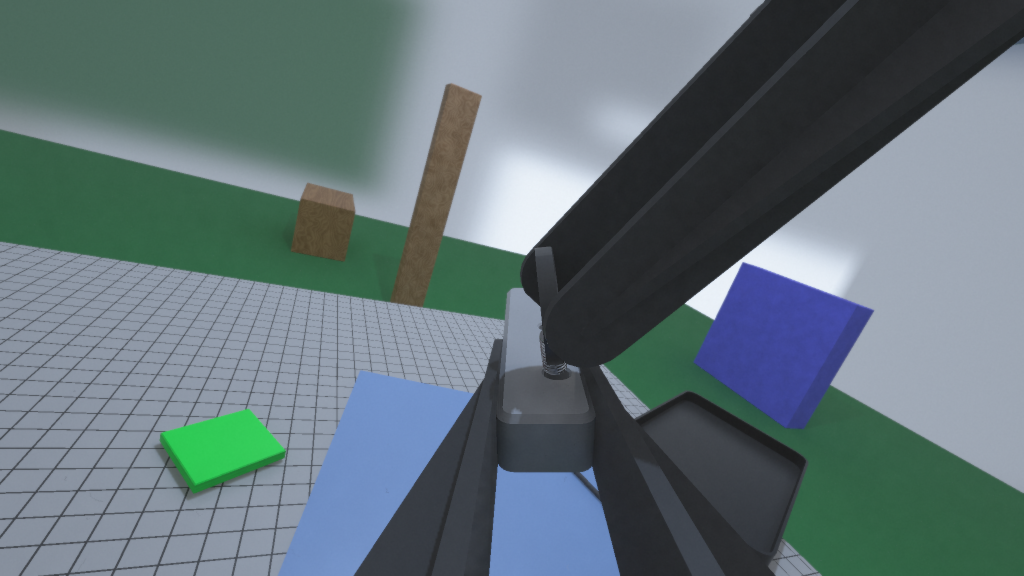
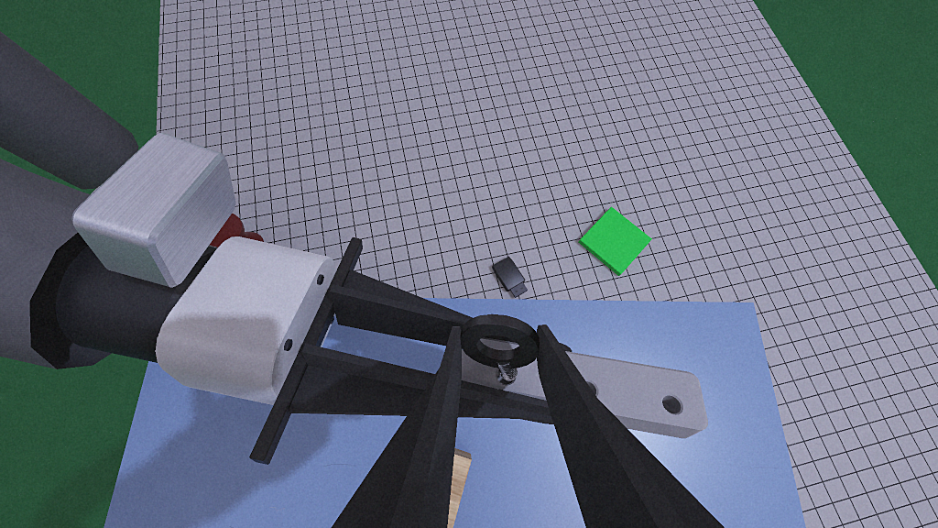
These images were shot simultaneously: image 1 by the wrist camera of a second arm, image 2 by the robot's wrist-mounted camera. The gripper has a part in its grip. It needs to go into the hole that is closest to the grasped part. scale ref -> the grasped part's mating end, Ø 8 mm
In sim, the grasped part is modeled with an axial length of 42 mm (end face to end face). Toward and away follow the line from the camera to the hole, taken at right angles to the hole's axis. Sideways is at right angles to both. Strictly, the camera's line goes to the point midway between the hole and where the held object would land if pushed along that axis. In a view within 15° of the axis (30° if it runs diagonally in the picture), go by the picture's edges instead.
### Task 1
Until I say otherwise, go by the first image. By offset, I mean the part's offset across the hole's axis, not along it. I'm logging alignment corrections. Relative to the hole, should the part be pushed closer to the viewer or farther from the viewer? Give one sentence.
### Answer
It should be pushed closer to the viewer.
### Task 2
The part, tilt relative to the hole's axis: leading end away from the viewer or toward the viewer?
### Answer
away
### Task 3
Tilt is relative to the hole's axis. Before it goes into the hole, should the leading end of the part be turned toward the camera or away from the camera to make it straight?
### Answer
toward
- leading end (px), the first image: x=554, y=366
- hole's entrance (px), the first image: x=556, y=372
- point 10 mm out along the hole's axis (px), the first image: x=557, y=343
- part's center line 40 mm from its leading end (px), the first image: x=544, y=261
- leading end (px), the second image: x=509, y=373
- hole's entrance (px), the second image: x=505, y=375
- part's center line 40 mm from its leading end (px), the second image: x=492, y=321
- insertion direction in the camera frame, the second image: [-0.05, 0.61, 0.79]
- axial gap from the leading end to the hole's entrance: 1.3 mm
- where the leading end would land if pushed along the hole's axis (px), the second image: x=509, y=374
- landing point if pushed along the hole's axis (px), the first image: x=554, y=370
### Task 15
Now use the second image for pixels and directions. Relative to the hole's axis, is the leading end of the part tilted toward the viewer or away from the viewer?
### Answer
toward
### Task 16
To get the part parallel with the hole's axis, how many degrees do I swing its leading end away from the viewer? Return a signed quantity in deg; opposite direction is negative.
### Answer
2.5
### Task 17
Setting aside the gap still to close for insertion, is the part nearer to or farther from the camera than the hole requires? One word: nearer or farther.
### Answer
farther
